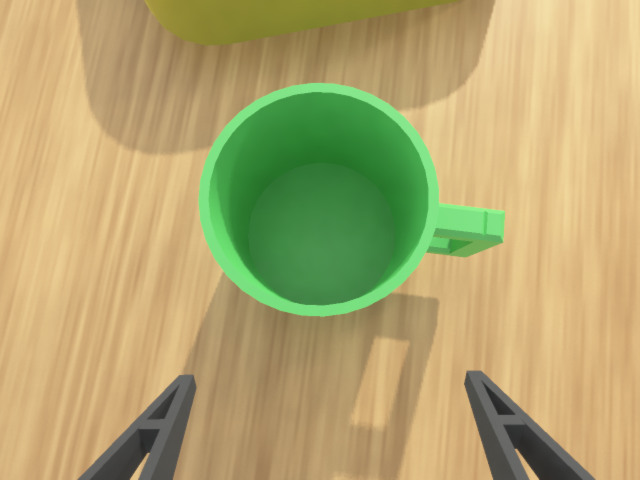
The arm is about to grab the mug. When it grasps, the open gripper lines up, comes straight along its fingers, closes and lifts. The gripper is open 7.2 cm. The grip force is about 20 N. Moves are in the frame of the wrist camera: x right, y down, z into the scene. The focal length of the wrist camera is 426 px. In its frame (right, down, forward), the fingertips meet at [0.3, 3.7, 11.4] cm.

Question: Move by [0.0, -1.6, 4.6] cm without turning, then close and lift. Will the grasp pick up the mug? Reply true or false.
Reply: false

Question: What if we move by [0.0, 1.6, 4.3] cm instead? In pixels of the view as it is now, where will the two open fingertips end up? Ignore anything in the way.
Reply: [229, 385] and [424, 382]

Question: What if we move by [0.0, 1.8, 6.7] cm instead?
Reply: [241, 371] and [411, 369]

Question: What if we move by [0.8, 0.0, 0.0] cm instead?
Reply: [223, 381] and [494, 377]

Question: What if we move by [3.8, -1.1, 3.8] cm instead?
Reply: [332, 315] and [535, 312]
